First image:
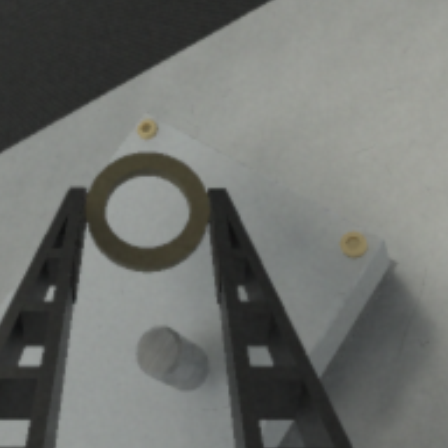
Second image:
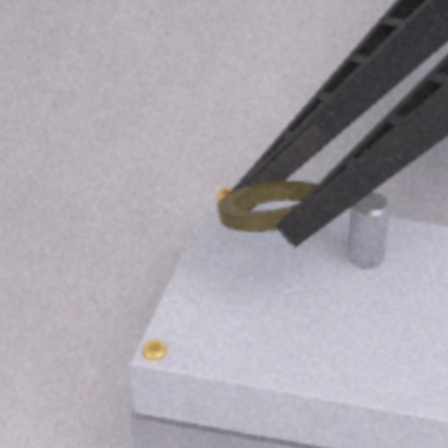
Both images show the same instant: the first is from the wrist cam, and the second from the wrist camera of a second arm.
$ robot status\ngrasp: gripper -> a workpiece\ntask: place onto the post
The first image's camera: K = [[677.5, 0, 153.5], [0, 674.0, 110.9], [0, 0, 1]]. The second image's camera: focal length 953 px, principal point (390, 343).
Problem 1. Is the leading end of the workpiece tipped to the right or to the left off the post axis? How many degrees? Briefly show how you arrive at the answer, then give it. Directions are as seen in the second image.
Leading end at (274, 213)
10 mm back along its center line: (268, 178)
If it were straight, that would be at (274, 183)
The difference has a component of 6.4 px to the left
At about 3.64 px/mm, that's 6.4 / 3.64 = 1.8 mm
Its back end leans asin(1.8 / 10) = 10° that way, so its leading end points to the right
So: Right, 10 degrees
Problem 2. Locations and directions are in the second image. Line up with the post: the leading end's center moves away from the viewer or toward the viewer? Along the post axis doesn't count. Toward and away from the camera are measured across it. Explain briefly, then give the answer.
The second image: leading end at (274, 213), post at (371, 201)
The first image: leading end at (147, 213), post at (157, 350)
Let g be the gap along the axis, d the offset away from the second image's camera, and s the offset to the right in the second image
s ≈ -27.9 mm
In the second image it looks -6.2 mm out along the axis: 0.8 g + 0.59 d + 0.04 s = -6.2
In the first image it looks 17.7 mm out along the axis: 0.4 g - 0.92 d - 0.02 s = 17.7
Solving: g = 5.6 mm, d = -16.2 mm
So: Away
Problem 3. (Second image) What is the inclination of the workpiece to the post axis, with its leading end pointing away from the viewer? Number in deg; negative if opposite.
-19
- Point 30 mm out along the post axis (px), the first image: (104, 320)
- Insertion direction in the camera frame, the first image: [0.36, 0.48, 0.80]
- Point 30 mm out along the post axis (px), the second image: (379, 113)
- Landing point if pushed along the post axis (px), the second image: (273, 228)
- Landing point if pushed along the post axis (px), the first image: (155, 221)
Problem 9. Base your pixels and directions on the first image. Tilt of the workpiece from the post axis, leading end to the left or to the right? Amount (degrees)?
Left, 21 degrees
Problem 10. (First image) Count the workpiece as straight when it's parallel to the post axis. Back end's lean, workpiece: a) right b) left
a
